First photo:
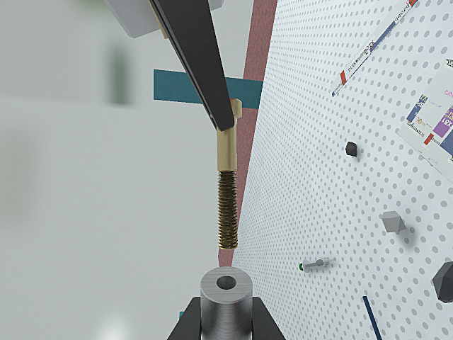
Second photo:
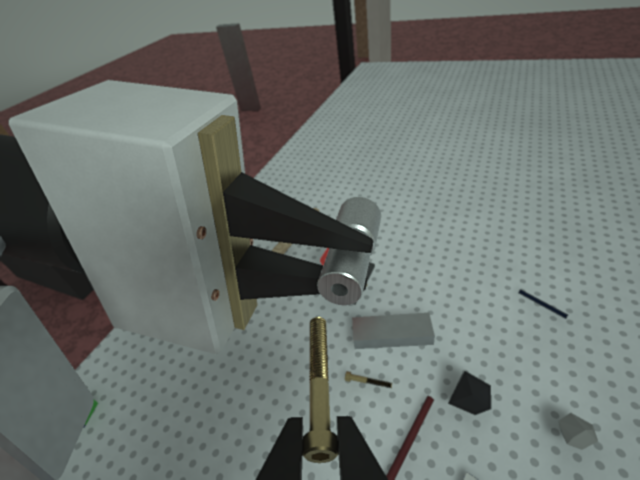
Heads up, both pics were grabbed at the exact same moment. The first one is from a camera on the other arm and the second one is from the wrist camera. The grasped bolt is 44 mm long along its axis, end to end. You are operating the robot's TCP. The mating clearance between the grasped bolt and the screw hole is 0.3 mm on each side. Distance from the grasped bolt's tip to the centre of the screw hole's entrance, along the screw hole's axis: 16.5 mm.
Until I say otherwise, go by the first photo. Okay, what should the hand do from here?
Tilt the grasped bolt's tail end 15° nearer to the camera, pivoting on its leading end. Move the grasped bolt 0.5 mm to the left and 4.4 mm further from the camera. Then slide it straight in.
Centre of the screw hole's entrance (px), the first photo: (226, 282)
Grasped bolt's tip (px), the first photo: (228, 246)
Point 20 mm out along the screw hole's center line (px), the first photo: (226, 229)
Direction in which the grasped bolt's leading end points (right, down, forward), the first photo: [0.01, 1.00, 0.03]
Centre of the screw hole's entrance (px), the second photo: (339, 289)
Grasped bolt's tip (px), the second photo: (317, 321)
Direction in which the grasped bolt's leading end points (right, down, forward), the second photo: [-0.02, -0.62, 0.79]
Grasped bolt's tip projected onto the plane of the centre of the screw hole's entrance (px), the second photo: (328, 288)
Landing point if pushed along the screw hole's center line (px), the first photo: (228, 292)
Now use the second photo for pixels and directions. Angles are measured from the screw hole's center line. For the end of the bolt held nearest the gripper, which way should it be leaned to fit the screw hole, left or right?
left
